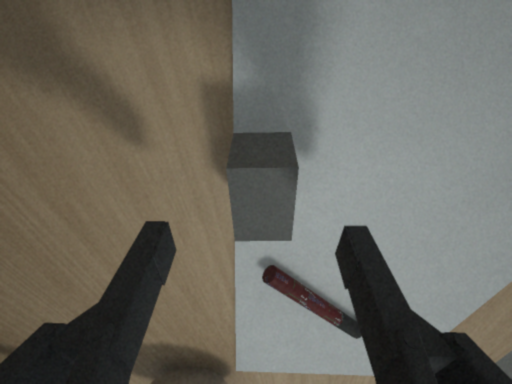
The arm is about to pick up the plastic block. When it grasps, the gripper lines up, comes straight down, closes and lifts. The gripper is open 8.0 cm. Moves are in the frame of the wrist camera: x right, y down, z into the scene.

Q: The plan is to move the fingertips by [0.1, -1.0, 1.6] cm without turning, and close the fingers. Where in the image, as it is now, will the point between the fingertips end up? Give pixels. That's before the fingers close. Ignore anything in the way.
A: [258, 213]

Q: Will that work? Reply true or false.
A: true
